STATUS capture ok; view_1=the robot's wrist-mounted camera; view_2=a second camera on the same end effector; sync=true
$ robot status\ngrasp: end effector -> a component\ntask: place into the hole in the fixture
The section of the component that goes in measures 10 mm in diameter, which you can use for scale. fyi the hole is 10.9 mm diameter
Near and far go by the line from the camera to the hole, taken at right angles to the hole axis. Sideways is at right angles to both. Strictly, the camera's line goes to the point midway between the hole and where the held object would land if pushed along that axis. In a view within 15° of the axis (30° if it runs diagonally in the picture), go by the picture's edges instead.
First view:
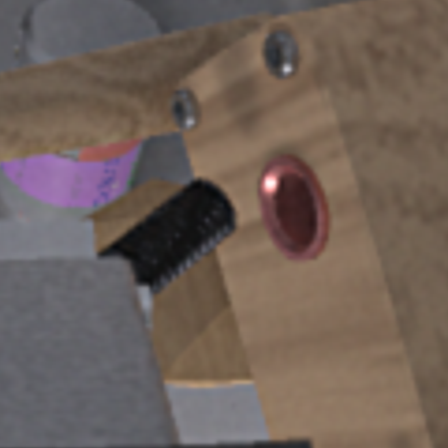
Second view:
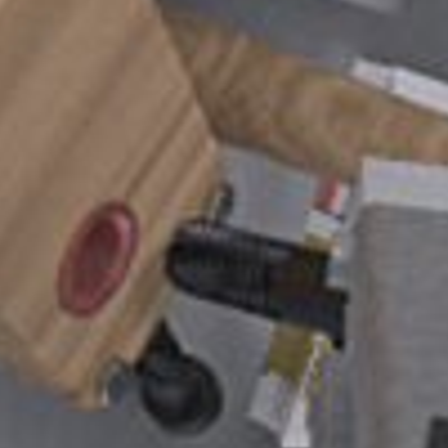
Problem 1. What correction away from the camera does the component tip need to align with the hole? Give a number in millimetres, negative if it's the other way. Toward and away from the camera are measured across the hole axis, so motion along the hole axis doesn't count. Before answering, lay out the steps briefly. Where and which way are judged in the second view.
The second view: tip at (189, 255), hole at (102, 261)
The first view: tip at (214, 204), hole at (289, 209)
Let g be the gap along the axis, d the offset away from the second view's camera, and s the offset downward in the second view
s ≈ -5.2 mm
In the second view it looks 9.6 mm out along the axis: 0.89 g + 0.46 d + 0.01 s = 9.6
In the first view it looks -3.7 mm across the axis (down is positive): -0.95 d - 0.33 s = -3.7
Solving: g = 7.9 mm, d = 5.7 mm
Answer: -5.7
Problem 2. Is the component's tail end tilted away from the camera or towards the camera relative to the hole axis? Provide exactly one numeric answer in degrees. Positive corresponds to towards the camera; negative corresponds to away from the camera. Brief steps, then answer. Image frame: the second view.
If it were straight, the component would be seen about 66° from end-on
It's seen about 46° from end-on
Its tail end leans 66 - 46 = 20° towards the camera, so its tip points away from the camera
Answer: 20
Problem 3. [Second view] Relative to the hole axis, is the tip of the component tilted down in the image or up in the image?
down
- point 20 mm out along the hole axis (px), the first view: (171, 243)
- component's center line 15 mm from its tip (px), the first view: (141, 262)
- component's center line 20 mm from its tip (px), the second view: (308, 288)
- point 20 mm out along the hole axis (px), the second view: (239, 322)
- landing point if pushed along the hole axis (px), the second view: (137, 232)
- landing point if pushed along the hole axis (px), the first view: (258, 192)
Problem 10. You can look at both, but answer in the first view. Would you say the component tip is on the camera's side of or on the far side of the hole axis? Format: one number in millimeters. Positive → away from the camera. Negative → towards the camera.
6.8
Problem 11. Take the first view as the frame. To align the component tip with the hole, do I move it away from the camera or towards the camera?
towards
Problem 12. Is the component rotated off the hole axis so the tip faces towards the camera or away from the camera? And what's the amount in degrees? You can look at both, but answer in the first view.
away, 2 deg
